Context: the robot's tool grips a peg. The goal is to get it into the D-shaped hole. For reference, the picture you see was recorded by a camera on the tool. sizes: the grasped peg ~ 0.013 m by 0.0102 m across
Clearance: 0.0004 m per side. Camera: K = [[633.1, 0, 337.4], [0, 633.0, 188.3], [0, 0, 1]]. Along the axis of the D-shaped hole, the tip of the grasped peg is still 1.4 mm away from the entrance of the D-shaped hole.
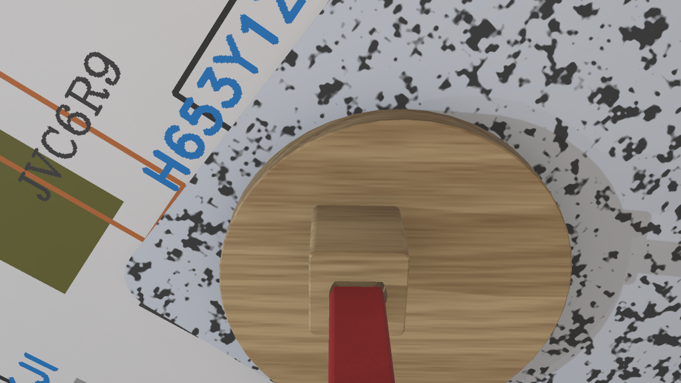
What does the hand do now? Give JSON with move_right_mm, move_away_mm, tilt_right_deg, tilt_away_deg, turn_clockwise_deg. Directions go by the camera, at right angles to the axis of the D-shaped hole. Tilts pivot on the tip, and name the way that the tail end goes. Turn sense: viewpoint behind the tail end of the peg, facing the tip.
{"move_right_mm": 0.3, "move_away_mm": -0.1, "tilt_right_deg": 0, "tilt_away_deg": 0, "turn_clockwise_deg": 0}
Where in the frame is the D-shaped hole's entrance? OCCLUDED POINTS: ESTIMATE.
[358, 296]
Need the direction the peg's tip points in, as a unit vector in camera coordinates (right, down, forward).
[0.00, -0.42, 0.91]
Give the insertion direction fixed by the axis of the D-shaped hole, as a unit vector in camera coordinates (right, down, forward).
[0.00, -0.42, 0.91]
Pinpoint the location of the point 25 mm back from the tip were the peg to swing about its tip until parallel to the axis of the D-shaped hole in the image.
[360, 372]
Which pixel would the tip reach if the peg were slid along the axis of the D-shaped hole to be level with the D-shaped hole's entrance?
[356, 296]
